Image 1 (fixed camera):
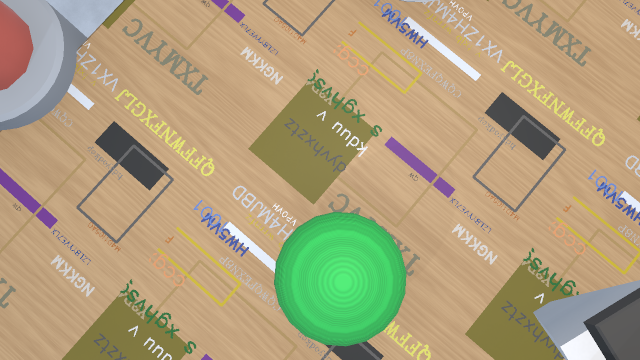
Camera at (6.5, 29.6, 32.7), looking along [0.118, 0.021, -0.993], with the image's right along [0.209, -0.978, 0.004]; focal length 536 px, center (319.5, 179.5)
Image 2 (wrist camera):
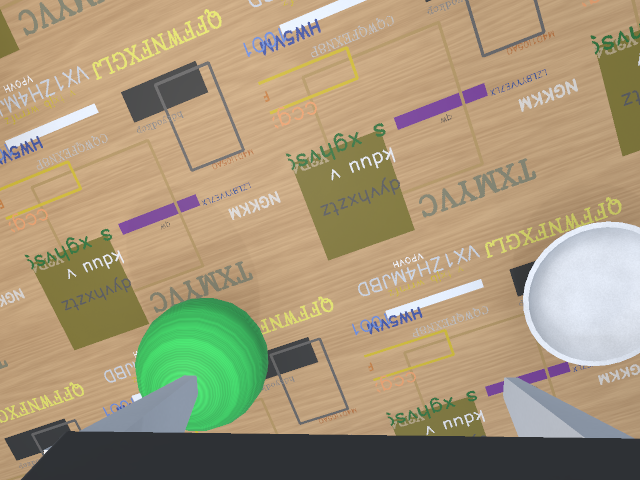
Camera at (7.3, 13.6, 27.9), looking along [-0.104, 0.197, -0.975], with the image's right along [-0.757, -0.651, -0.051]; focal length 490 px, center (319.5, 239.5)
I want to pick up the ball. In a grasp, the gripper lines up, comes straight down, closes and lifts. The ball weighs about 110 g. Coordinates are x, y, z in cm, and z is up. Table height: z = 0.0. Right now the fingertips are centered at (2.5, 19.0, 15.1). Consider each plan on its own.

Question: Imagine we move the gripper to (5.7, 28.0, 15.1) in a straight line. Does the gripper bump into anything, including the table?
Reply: No.

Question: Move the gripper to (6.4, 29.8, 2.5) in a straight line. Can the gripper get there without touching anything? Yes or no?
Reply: No

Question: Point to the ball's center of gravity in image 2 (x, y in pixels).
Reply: (203, 362)
